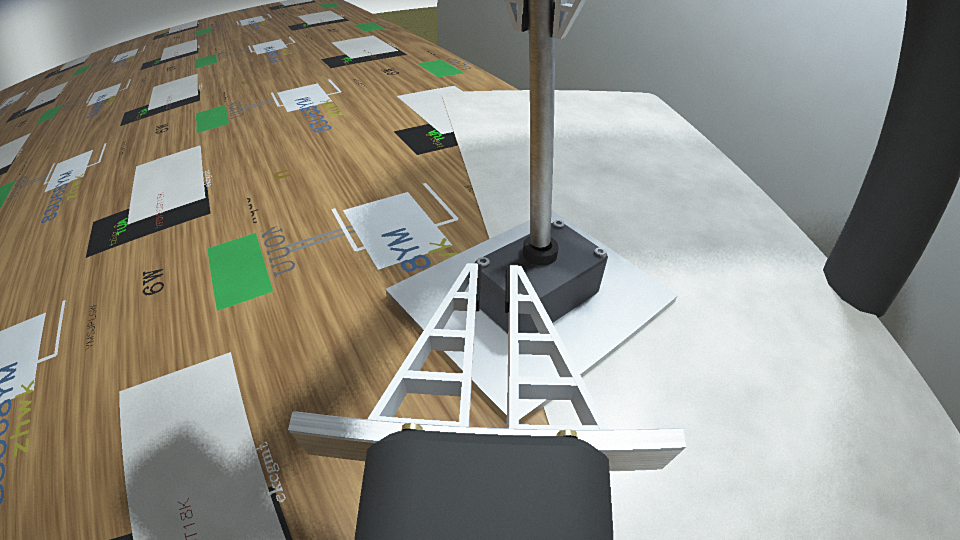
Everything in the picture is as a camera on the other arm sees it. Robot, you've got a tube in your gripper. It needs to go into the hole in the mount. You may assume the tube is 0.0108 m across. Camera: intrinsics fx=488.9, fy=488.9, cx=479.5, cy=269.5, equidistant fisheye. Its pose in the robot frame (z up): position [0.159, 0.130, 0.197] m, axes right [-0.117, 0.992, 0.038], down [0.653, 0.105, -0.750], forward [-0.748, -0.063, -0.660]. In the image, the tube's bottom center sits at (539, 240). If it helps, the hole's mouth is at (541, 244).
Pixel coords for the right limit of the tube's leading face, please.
(550, 241)

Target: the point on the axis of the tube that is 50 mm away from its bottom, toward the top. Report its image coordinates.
(541, 156)

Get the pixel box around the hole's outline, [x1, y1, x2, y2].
[530, 237, 552, 251]

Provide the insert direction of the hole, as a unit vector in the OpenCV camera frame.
[-0.04, 0.75, 0.66]

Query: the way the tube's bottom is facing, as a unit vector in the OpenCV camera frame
[0.06, 0.74, 0.67]

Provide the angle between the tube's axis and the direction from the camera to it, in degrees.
51 degrees

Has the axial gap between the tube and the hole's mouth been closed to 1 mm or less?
no

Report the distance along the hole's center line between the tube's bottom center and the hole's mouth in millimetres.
4 mm

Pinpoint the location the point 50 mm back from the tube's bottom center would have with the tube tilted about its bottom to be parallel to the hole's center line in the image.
(551, 156)

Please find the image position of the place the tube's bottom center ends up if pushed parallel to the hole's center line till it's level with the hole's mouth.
(539, 247)

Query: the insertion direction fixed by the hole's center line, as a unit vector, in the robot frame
[0.00, 0.00, -1.00]

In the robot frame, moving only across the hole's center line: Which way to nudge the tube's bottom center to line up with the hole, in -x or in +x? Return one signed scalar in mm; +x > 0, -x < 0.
-3

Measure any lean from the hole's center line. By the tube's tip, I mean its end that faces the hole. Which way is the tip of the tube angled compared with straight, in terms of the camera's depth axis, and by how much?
Away from the camera, 2°

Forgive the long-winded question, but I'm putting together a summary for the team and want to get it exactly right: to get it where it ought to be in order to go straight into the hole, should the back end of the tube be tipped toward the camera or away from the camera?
Away

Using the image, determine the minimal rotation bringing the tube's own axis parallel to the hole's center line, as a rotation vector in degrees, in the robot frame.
[-5, -1, 0]

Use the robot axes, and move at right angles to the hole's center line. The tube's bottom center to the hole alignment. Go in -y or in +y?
+y

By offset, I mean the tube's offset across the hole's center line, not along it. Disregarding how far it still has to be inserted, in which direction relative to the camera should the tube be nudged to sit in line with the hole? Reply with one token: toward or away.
away

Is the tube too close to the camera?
Yes.
